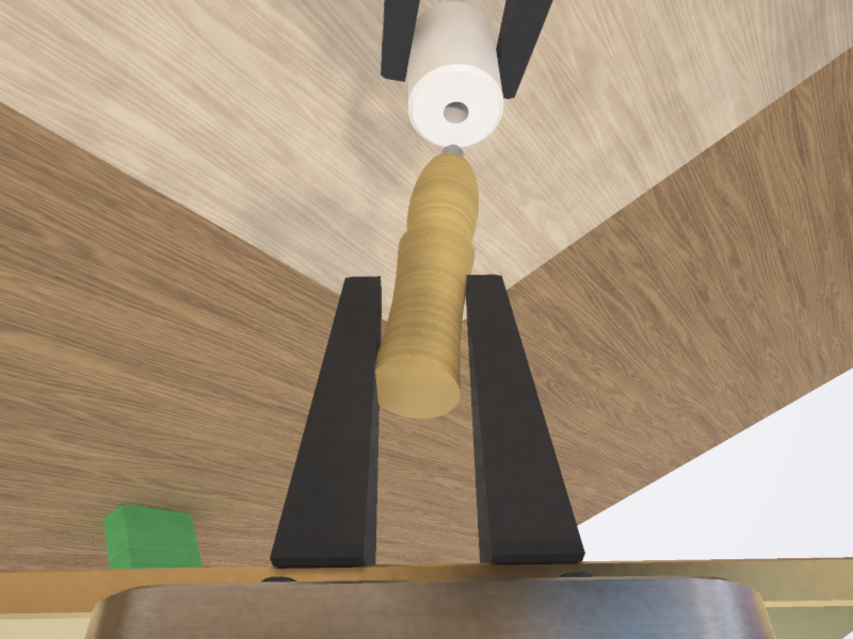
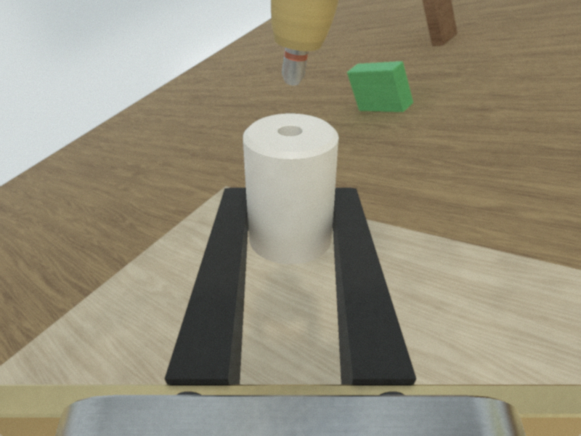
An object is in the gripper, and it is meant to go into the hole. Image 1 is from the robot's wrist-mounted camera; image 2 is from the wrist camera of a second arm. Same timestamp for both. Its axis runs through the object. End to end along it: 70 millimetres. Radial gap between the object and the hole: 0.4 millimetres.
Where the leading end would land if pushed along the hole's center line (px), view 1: (451, 124)
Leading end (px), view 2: (291, 82)
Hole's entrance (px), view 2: (290, 130)
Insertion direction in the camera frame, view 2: [0.00, 0.81, 0.58]

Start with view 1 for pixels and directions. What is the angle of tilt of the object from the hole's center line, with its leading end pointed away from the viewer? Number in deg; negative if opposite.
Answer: 3.4

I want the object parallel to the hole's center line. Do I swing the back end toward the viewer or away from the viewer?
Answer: Away
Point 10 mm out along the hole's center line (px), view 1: (457, 138)
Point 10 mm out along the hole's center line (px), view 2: (290, 89)
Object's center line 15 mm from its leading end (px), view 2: (301, 15)

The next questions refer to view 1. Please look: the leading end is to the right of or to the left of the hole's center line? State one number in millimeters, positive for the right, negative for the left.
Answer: -1.2

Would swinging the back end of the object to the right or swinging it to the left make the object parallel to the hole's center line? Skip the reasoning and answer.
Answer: Right
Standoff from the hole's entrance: 10.6 mm
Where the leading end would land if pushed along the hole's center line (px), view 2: (291, 124)
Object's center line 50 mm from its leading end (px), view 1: (428, 302)

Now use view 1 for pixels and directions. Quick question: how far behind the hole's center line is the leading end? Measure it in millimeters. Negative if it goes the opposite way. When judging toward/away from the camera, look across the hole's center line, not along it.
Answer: 2.8

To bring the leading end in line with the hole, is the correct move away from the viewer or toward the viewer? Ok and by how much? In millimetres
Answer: Toward, 2.8 mm
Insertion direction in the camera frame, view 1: [-0.01, -0.75, 0.66]
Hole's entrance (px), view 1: (456, 113)
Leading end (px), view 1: (453, 150)

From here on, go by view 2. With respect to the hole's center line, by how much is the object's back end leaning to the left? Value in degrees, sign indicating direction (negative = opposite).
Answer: -7.8

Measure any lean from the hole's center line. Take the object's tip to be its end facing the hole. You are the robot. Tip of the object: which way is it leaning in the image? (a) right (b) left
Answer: b
